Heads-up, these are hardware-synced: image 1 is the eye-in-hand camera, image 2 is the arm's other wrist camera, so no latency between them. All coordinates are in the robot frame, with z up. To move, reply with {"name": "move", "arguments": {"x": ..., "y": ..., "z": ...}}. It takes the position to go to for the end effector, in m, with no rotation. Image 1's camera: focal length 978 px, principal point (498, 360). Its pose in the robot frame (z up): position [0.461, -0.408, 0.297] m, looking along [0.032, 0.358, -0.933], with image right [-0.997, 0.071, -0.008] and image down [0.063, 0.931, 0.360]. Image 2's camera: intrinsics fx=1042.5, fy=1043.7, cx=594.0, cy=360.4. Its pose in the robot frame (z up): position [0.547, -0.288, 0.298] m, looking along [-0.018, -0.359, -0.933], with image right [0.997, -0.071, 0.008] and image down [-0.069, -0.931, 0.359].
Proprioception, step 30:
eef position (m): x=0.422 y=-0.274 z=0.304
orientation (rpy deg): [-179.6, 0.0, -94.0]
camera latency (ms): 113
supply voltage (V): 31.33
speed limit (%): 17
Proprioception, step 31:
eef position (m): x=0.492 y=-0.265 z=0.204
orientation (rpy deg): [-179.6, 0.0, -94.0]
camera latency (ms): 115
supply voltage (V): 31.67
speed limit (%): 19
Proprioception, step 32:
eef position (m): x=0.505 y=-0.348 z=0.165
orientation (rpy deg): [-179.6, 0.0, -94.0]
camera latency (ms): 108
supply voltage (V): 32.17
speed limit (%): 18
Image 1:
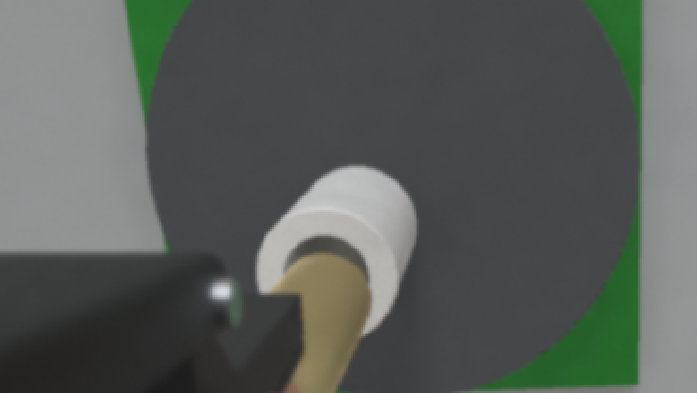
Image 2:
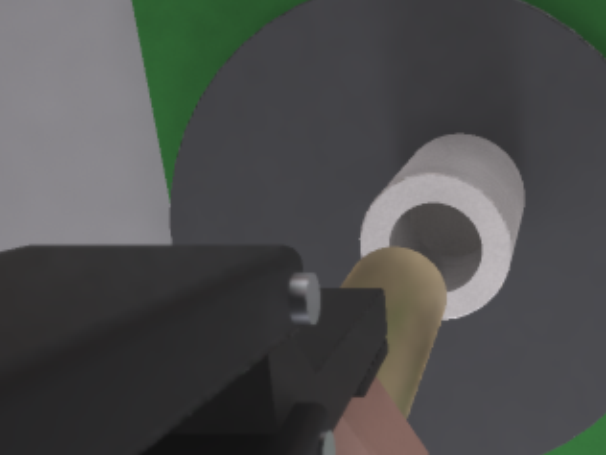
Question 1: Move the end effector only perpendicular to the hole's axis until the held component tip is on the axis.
{"name": "move", "arguments": {"x": 0.510, "y": -0.346, "z": 0.165}}

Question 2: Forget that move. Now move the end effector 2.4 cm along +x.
{"name": "move", "arguments": {"x": 0.529, "y": -0.348, "z": 0.165}}
